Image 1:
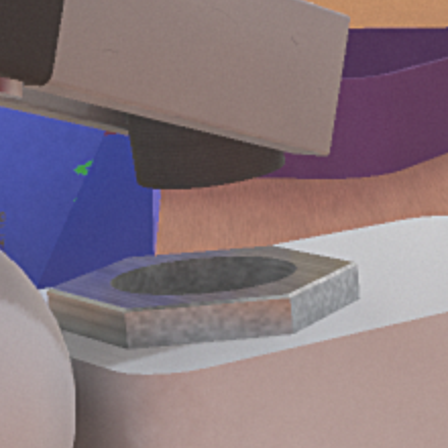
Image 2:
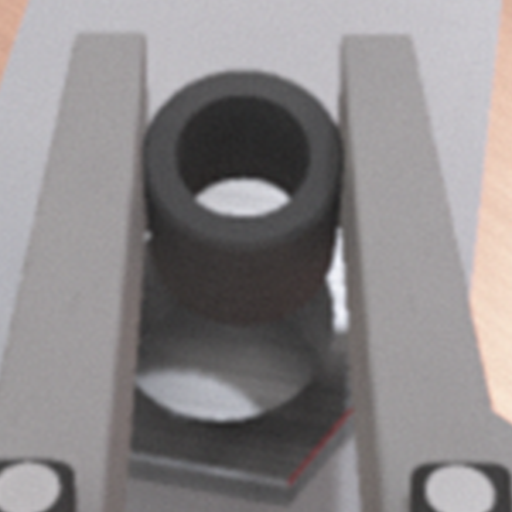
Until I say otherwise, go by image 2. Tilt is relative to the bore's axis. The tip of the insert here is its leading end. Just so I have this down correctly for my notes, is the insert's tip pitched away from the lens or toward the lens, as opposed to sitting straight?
Away

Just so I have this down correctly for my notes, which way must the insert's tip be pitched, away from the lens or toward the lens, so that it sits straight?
Toward

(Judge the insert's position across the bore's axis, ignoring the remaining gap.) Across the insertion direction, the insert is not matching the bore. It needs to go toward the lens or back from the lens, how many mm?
Toward the lens, 1 mm.

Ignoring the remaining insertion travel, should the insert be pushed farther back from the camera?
No.

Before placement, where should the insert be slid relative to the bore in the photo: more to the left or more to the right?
It should be slid more to the left.

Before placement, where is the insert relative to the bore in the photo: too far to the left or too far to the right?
It's too far to the right.
